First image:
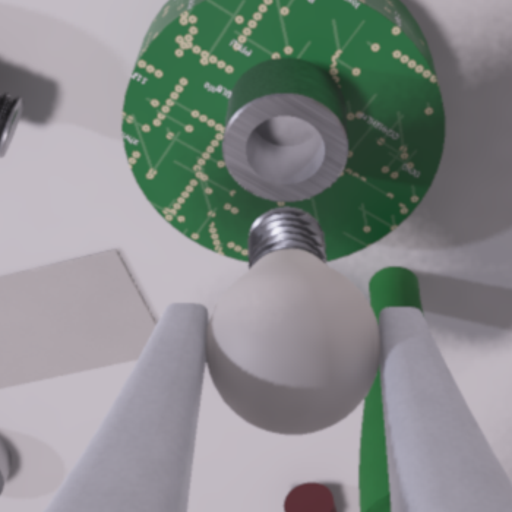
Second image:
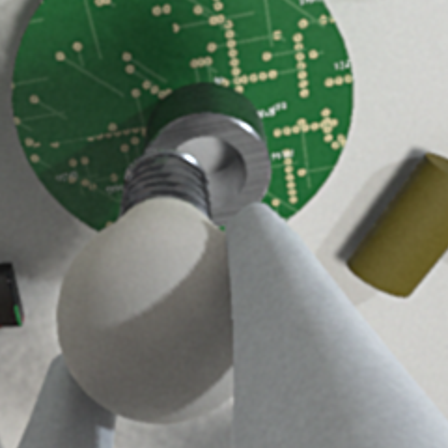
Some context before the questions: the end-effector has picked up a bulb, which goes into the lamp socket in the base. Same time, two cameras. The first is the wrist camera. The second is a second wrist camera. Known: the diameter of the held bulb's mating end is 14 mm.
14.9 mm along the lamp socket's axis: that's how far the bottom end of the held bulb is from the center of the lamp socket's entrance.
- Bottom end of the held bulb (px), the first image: (285, 237)
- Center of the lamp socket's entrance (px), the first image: (285, 151)
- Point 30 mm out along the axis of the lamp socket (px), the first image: (281, 248)
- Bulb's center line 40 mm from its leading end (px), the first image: (295, 389)
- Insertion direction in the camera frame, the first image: [0.02, -0.63, 0.78]
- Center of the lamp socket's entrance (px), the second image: (206, 174)
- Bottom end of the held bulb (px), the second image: (166, 184)
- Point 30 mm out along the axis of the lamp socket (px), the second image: (210, 270)
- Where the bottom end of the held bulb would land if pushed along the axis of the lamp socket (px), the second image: (168, 143)
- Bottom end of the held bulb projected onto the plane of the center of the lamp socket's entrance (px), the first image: (287, 191)

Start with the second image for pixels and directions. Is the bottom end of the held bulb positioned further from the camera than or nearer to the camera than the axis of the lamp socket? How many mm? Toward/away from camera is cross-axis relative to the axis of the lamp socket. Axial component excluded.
Nearer, 6.2 mm

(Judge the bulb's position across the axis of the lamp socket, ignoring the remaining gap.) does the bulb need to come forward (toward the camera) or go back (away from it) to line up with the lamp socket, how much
back, 6.2 mm

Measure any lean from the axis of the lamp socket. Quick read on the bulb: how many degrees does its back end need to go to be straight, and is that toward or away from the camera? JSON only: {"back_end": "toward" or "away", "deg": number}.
{"back_end": "toward", "deg": 5}

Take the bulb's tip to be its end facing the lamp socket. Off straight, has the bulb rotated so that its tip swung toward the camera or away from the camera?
Toward the camera
